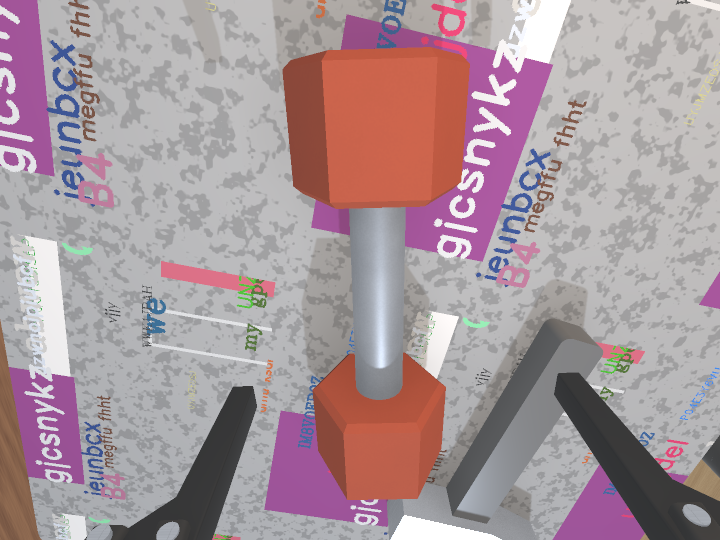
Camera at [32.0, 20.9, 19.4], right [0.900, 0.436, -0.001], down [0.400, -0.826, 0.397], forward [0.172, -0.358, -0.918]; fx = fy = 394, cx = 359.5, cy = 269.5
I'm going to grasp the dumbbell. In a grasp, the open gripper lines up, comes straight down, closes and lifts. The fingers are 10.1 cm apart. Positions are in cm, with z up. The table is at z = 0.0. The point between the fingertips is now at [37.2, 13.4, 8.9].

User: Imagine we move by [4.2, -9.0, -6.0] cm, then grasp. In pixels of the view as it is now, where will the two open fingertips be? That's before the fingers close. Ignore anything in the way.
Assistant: [296, 459] and [471, 453]

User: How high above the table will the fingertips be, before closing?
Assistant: 2.9 cm

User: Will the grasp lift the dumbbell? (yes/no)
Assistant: no

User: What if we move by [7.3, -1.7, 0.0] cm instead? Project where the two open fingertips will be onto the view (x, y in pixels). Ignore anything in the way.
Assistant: [420, 493] and [685, 483]

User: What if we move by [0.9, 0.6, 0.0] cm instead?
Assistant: [285, 392] and [588, 379]

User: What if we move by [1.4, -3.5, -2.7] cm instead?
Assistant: [273, 421] and [504, 412]

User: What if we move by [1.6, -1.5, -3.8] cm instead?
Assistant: [297, 373] and [524, 363]

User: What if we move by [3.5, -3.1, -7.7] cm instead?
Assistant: [328, 363] and [509, 355]

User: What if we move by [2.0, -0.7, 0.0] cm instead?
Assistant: [302, 429] and [590, 418]

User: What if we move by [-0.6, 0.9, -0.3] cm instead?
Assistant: [250, 364] and [554, 351]
